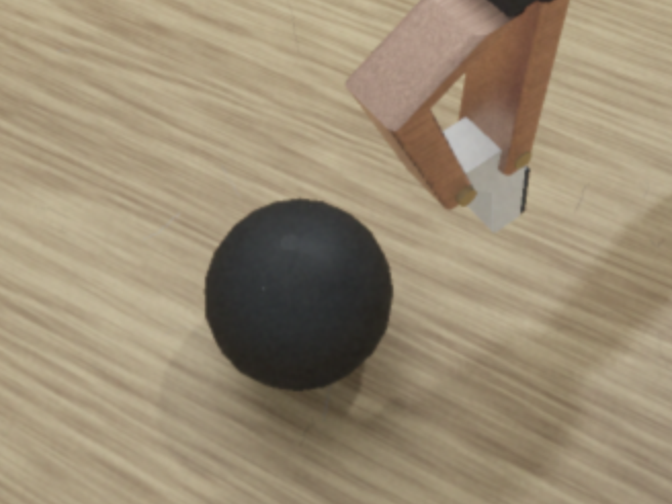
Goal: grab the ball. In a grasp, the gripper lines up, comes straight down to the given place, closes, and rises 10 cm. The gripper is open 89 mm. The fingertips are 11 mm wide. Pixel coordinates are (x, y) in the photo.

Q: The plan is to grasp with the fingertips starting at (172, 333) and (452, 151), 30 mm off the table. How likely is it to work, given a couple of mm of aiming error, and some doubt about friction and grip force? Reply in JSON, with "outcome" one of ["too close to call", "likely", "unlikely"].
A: {"outcome": "too close to call"}
